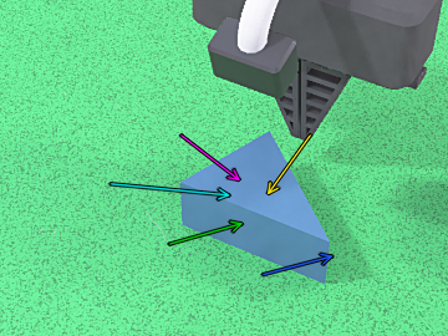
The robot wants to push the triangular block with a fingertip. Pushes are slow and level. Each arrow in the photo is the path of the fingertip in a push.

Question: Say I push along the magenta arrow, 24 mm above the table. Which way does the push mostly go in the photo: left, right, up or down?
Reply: right

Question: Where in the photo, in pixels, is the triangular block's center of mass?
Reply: (258, 204)

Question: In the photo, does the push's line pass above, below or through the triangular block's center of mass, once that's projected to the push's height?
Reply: Through it

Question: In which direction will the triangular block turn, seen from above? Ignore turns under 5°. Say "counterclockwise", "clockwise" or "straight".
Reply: straight
